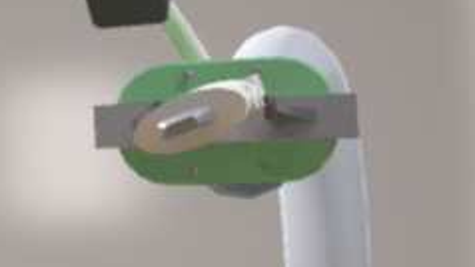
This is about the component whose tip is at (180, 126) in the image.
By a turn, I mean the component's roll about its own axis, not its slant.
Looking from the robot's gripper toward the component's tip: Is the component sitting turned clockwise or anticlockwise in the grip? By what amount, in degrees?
clockwise, 18°
